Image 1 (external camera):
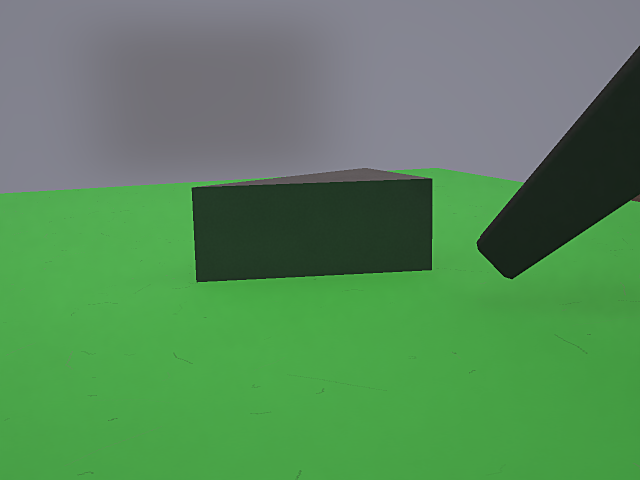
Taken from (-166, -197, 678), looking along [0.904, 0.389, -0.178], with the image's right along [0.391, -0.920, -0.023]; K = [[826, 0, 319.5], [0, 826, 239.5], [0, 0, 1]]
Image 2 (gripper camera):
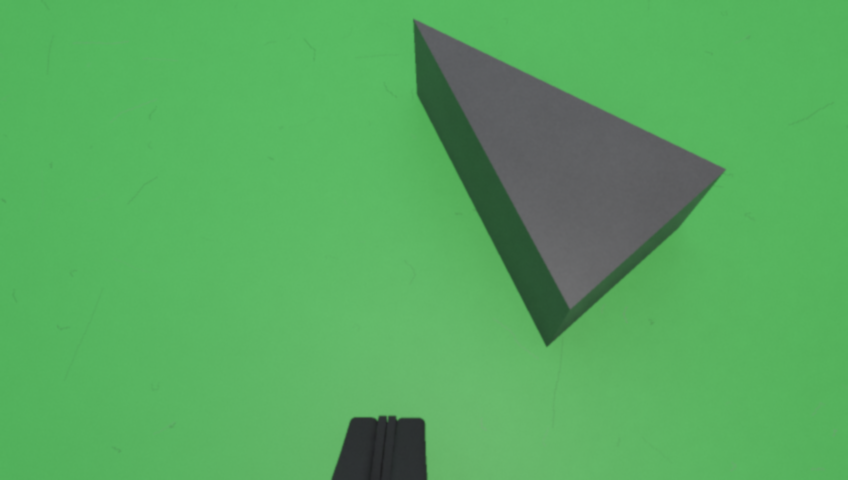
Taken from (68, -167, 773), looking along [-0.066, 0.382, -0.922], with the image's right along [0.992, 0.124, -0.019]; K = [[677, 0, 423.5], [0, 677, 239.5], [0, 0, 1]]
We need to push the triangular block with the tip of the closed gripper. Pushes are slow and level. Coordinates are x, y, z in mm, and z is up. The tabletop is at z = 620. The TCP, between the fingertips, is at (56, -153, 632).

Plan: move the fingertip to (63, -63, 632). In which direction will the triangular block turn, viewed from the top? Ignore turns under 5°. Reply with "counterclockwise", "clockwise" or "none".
clockwise

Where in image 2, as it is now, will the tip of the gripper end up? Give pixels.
(465, 77)

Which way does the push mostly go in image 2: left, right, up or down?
up
